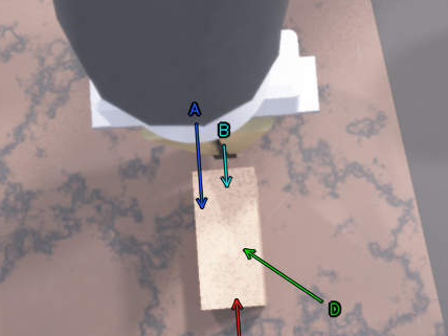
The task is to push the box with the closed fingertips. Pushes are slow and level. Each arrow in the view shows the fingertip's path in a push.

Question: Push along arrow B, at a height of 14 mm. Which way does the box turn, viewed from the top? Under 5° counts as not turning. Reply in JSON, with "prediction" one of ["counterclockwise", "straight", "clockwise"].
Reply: {"prediction": "straight"}
